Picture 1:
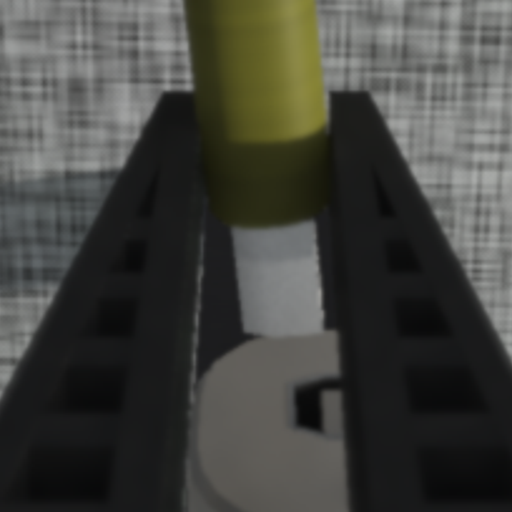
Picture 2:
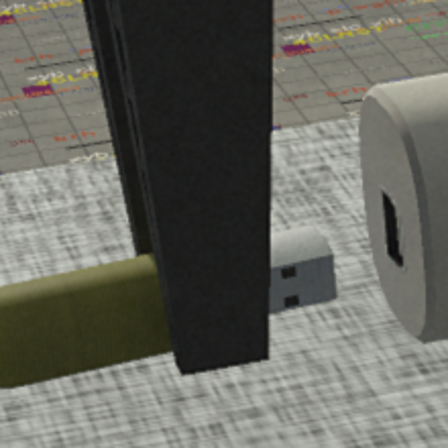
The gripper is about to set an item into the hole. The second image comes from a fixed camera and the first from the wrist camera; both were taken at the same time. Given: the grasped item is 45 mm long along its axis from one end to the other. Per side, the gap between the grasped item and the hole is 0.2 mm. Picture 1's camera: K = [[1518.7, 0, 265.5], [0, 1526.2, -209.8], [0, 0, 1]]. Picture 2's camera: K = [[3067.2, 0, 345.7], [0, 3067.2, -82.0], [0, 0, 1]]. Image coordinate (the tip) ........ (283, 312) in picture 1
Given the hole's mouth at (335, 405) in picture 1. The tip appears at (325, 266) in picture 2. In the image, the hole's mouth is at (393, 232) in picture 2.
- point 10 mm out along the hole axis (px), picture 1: (336, 314)
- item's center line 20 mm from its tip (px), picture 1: (262, 120)
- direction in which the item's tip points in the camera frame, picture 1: [0.10, 0.96, 0.27]
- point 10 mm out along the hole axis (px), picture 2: (312, 246)
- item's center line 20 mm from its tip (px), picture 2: (162, 302)
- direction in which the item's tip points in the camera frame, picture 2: [0.93, -0.17, 0.32]
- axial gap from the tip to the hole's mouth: 9.7 mm
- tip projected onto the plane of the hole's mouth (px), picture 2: (405, 251)
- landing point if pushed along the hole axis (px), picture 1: (283, 400)
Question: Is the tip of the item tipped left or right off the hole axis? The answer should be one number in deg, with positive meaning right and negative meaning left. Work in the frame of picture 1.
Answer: 6
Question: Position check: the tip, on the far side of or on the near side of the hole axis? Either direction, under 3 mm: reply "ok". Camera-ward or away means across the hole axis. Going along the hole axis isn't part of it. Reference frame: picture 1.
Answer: ok
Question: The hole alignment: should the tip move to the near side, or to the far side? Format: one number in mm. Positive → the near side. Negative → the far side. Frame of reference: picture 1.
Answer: 0.6
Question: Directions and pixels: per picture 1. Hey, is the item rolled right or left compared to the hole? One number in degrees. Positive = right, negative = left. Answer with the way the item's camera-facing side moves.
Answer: 0
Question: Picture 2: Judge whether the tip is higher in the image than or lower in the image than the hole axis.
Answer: lower
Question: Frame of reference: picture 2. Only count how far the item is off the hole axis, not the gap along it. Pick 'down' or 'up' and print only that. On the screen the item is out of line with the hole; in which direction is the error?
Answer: down
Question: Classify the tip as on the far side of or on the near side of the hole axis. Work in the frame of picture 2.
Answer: near side
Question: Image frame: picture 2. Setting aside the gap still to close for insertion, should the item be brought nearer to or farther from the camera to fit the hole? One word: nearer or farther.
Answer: farther
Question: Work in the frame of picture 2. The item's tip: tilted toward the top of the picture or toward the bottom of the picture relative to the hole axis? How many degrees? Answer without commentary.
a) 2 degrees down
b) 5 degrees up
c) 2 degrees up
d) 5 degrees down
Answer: c
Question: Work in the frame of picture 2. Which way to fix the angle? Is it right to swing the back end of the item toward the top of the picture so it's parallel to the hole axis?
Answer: yes
